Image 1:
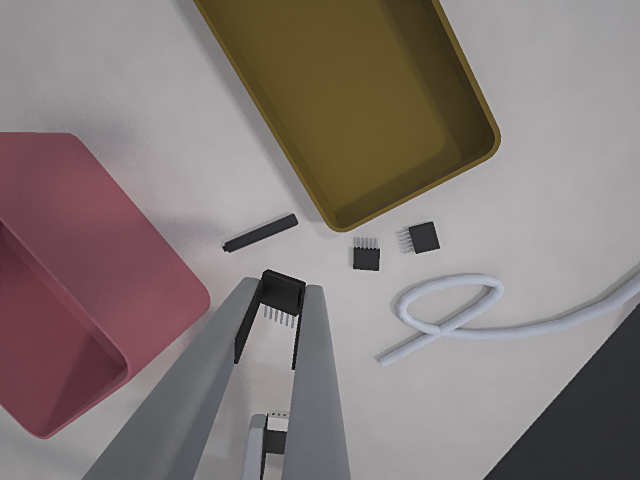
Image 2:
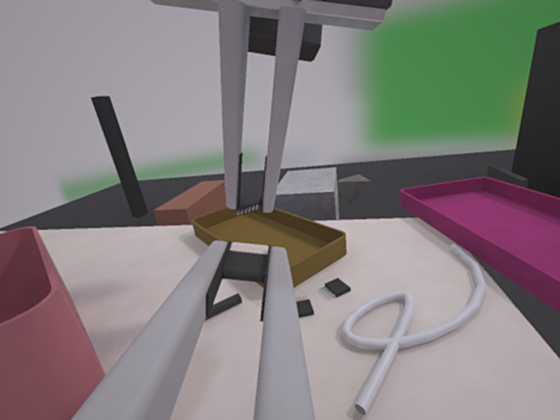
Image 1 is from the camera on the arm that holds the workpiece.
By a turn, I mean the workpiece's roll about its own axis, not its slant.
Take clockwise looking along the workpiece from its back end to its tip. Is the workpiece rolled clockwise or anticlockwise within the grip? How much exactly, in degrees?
24° clockwise
